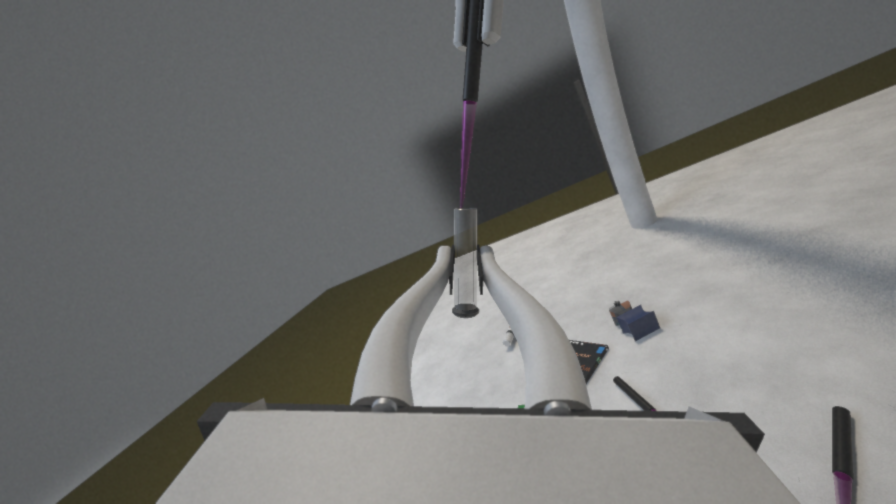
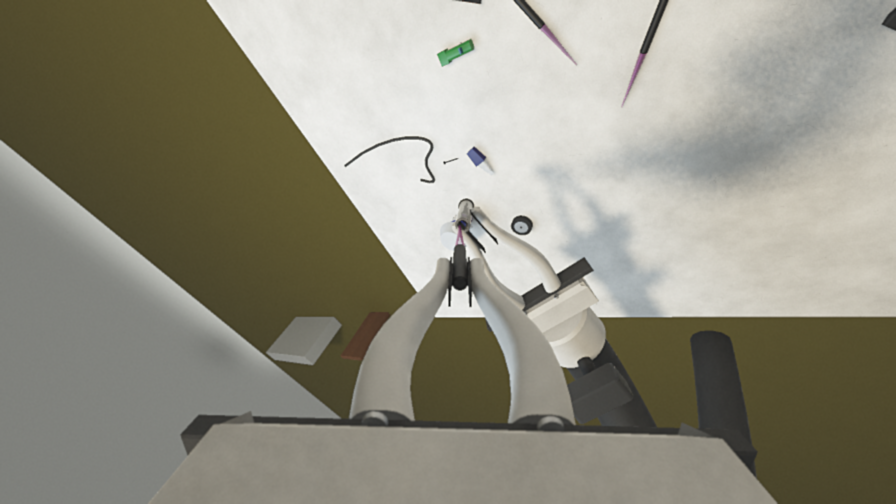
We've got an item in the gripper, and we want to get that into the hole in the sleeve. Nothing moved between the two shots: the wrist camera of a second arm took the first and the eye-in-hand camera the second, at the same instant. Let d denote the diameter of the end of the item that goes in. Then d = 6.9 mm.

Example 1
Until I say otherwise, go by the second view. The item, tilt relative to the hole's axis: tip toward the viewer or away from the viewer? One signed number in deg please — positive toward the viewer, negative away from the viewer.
-3

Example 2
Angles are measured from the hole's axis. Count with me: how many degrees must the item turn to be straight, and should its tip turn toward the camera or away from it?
3 degrees, toward the camera.

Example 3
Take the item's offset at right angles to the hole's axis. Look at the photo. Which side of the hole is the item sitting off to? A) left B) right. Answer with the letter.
A

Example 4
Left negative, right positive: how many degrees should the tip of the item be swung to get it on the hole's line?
3°

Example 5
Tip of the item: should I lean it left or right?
Right.
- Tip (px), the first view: (461, 208)
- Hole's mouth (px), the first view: (465, 208)
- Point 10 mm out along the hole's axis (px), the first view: (465, 188)
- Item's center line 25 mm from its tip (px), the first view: (465, 158)
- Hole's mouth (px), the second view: (462, 225)
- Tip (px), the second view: (459, 226)
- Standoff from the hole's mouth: 0.2 mm
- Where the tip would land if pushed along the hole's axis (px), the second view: (459, 226)
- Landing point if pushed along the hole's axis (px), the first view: (461, 208)

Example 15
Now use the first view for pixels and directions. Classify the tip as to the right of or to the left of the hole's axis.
Left
